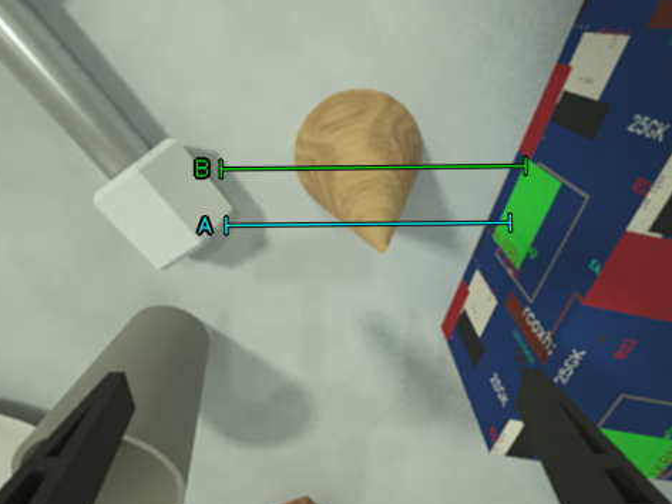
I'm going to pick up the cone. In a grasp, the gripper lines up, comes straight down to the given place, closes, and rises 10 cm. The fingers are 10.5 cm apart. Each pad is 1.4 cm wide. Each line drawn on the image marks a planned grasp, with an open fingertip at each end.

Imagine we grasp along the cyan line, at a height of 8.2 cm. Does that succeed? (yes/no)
yes
